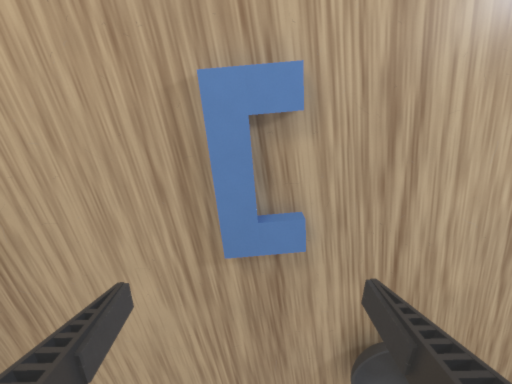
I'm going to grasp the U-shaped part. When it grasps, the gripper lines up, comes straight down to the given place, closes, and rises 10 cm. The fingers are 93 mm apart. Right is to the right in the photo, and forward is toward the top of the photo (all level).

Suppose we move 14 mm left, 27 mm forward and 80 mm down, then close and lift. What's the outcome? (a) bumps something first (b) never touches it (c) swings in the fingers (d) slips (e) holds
b

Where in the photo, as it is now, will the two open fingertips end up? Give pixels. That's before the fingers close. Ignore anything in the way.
(159, 175) and (296, 175)
